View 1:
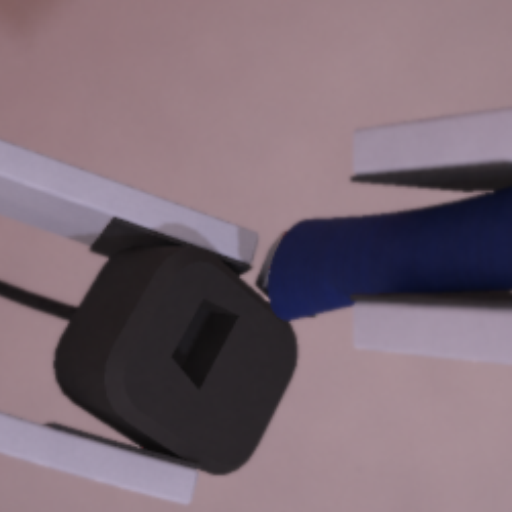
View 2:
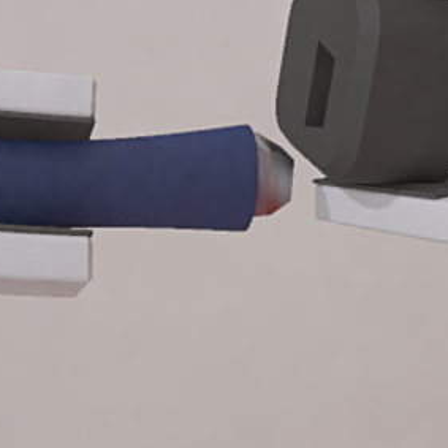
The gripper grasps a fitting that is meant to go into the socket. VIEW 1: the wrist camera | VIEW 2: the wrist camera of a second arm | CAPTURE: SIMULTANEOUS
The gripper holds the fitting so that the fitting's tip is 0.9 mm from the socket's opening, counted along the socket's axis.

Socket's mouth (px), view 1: (203, 340)
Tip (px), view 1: (272, 273)
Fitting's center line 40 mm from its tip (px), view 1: (501, 238)
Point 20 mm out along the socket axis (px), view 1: (309, 356)
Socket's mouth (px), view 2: (319, 88)
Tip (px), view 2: (286, 176)
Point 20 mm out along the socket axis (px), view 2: (161, 72)
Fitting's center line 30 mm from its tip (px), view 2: (60, 184)
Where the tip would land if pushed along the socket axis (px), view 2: (292, 177)
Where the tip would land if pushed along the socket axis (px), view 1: (268, 273)
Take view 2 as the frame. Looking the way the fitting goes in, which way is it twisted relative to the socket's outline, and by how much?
Counterclockwise, 5°
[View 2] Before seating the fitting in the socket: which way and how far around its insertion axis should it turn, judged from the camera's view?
clockwise 5°
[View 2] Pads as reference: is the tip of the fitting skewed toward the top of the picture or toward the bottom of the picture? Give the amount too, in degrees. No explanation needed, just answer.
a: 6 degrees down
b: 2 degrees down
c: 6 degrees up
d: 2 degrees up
c
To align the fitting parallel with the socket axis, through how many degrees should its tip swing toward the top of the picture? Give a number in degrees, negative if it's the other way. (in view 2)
-5
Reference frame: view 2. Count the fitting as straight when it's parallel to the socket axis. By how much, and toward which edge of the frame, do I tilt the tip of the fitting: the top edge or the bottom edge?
5° toward the bottom edge
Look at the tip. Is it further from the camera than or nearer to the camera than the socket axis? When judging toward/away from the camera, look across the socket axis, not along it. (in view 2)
Further
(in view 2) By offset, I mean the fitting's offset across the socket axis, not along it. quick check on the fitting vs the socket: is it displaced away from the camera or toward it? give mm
away from the camera, 7.2 mm
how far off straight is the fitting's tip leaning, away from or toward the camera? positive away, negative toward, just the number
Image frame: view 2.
+7°
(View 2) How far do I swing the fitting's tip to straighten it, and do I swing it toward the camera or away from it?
7°, toward the camera
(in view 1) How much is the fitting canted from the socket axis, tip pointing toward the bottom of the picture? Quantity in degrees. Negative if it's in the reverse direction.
6
